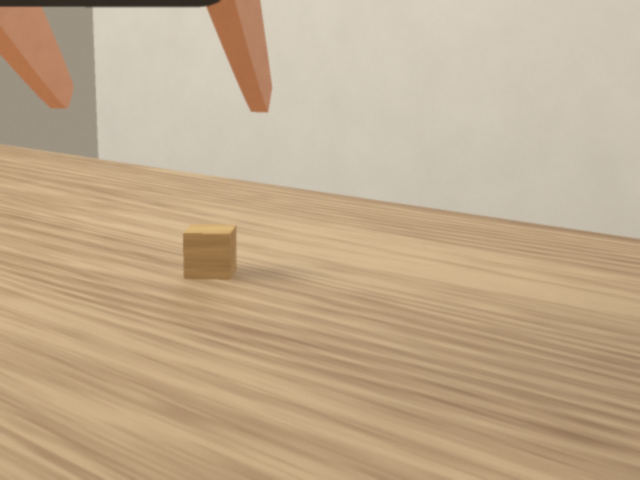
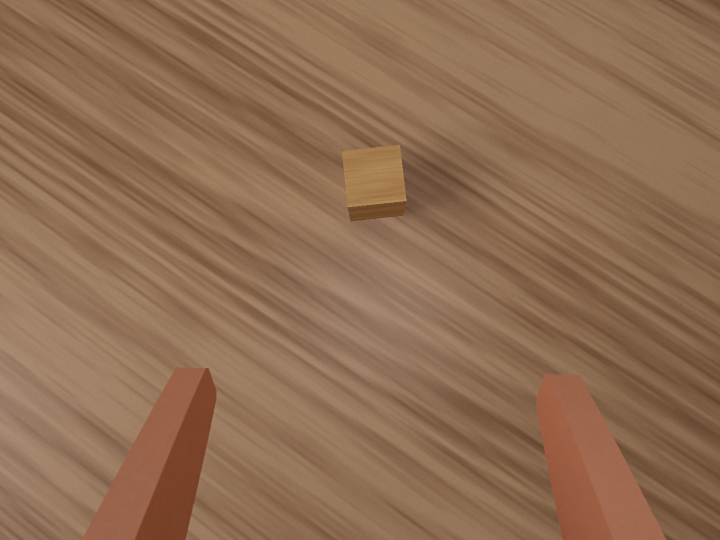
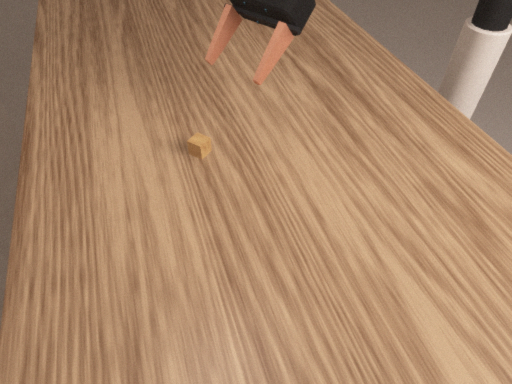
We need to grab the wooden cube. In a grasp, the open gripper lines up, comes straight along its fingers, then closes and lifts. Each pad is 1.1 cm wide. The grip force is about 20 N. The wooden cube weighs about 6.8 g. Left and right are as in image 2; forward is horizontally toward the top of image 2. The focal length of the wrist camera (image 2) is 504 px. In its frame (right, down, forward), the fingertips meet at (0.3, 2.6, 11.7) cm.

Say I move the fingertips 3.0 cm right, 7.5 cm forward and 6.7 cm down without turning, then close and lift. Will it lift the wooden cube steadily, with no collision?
No

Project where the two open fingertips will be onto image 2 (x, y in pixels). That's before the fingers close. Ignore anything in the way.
(354, 167) and (554, 168)

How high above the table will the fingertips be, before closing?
2.2 cm

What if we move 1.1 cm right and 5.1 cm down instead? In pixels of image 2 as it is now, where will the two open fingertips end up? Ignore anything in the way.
(294, 368) and (524, 372)

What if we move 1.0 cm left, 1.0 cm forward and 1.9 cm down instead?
(200, 339) and (478, 343)
